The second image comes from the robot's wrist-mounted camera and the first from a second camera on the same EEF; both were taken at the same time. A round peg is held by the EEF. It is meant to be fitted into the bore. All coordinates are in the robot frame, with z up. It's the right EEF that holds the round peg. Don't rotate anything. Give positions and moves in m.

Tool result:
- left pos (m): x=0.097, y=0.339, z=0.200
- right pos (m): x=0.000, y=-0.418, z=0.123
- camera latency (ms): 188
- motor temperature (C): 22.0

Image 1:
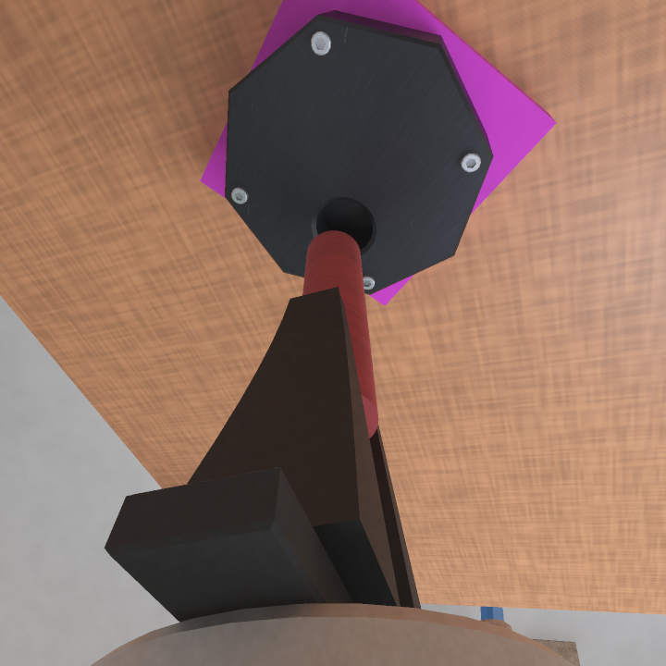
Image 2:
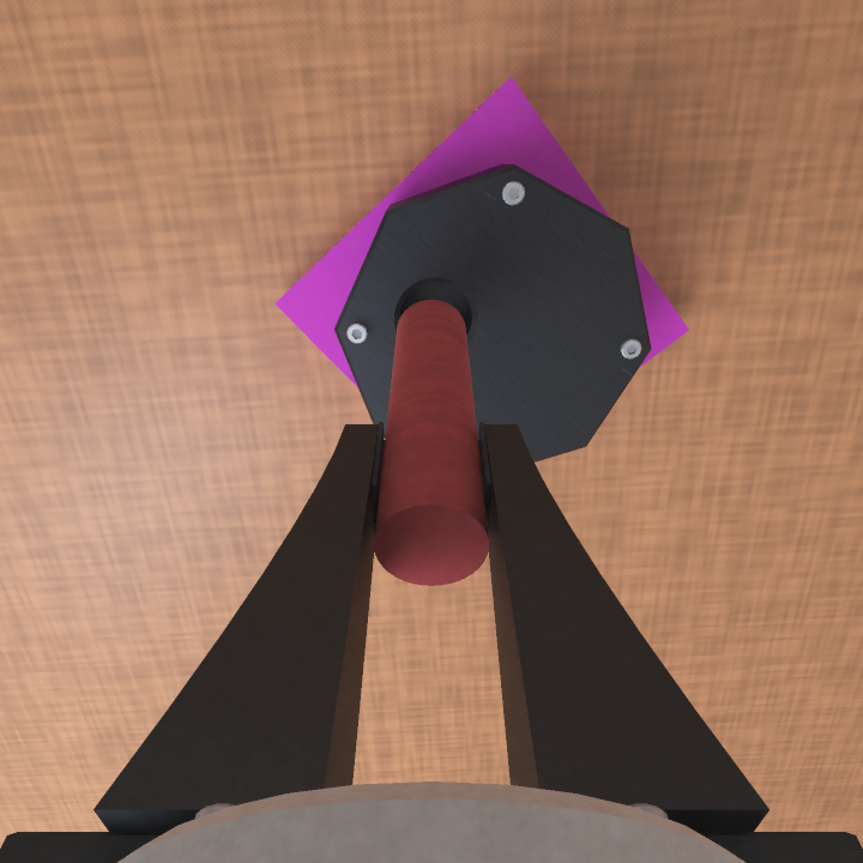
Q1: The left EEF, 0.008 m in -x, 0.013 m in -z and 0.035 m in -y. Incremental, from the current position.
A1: x=-0.008, y=-0.035, z=-0.013
